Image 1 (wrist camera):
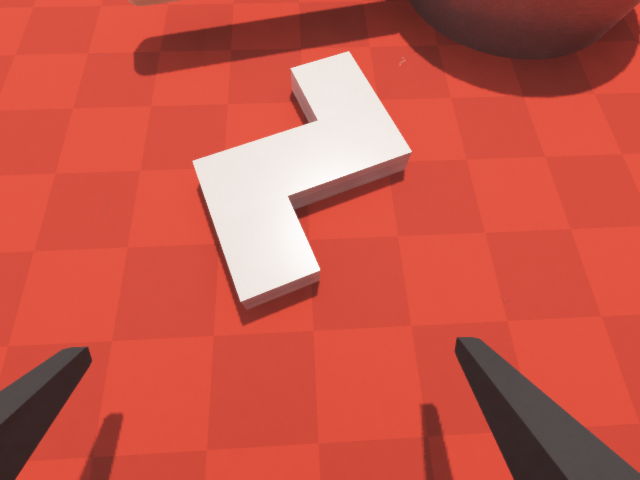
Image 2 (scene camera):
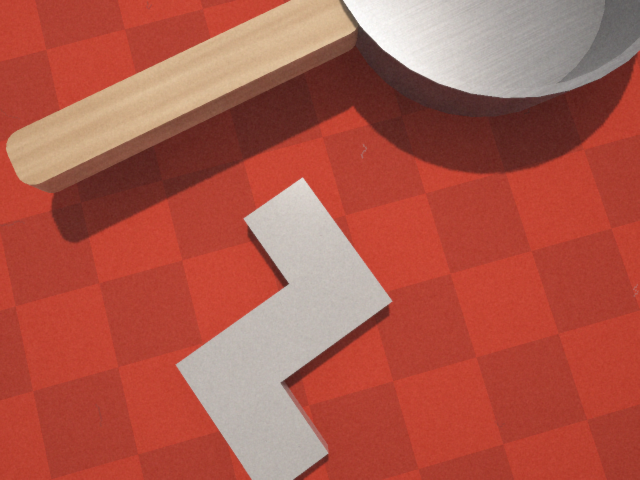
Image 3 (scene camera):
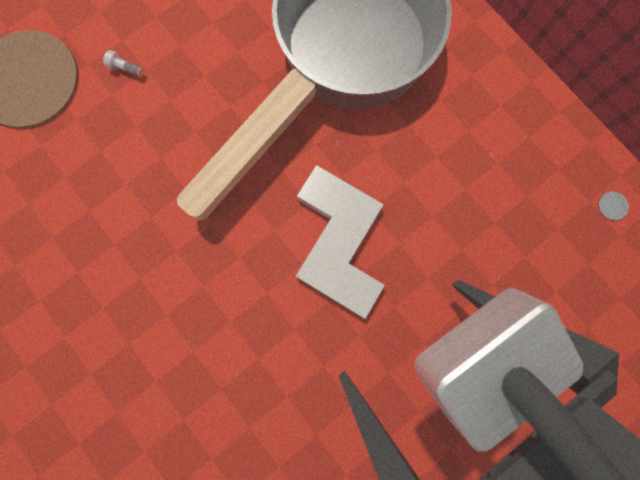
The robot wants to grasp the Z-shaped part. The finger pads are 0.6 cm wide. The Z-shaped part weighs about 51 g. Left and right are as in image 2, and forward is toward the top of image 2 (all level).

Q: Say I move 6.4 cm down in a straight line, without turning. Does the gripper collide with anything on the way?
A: Yes
